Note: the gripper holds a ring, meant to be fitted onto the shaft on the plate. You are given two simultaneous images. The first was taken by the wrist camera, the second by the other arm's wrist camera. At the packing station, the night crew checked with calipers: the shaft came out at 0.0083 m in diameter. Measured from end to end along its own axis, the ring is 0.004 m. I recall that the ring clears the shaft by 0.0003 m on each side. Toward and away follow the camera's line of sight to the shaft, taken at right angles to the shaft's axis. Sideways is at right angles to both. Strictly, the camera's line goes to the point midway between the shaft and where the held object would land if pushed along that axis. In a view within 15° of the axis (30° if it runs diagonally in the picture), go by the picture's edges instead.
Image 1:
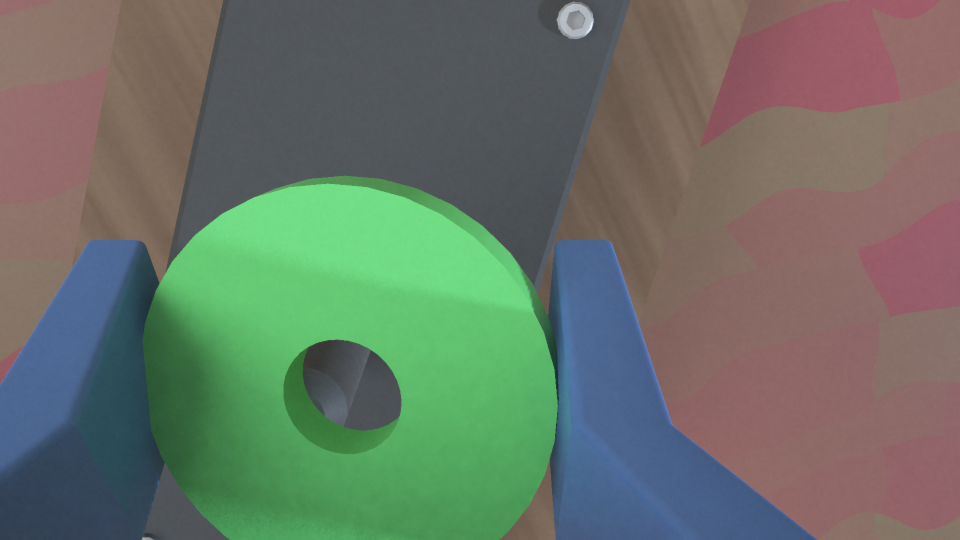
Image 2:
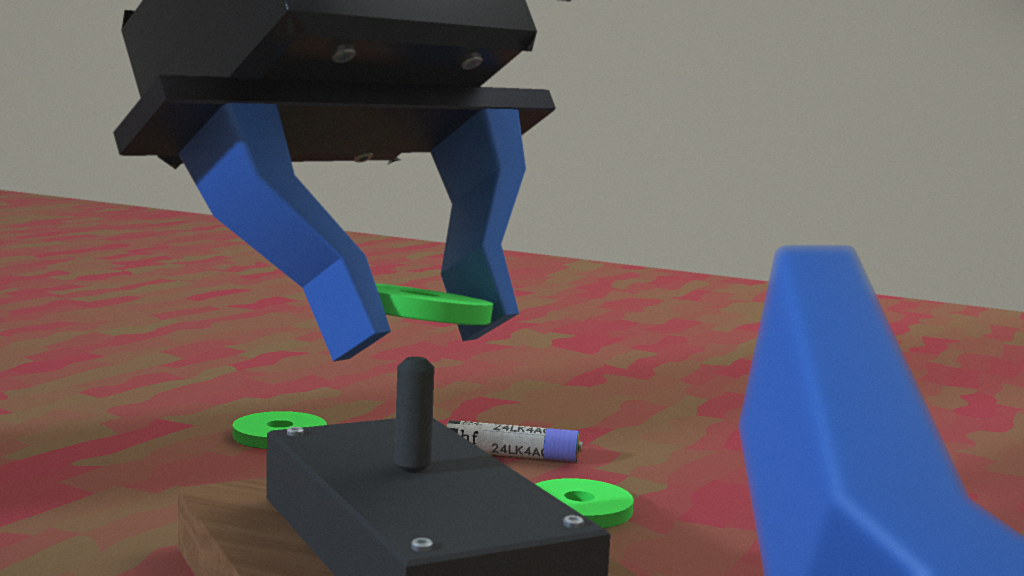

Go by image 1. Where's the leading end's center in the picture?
(357, 377)
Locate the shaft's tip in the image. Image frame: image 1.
(300, 416)
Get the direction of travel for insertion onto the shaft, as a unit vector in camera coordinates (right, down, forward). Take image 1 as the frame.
[0.00, -0.24, 0.97]
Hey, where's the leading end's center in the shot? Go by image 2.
(416, 313)
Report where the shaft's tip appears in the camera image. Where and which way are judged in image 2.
(416, 358)
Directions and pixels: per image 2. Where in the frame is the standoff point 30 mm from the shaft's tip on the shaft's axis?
(420, 225)
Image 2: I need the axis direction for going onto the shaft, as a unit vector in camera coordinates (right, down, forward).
[-0.04, 0.98, 0.17]
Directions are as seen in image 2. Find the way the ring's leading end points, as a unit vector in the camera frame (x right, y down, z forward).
[-0.15, 0.99, 0.05]
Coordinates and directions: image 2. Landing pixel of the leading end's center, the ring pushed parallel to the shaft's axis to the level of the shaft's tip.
(415, 370)
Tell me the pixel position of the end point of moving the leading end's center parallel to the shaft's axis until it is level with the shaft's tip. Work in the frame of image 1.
(375, 328)
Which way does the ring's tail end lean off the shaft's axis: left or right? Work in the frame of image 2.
Right
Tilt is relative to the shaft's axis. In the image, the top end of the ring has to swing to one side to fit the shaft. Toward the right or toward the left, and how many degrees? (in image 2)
Toward the left, 6°
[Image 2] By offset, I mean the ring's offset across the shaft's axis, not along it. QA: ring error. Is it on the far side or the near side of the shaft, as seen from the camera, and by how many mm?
Near side, 11.3 mm
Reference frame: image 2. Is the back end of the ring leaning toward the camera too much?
No
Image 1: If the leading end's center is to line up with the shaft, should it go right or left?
Left
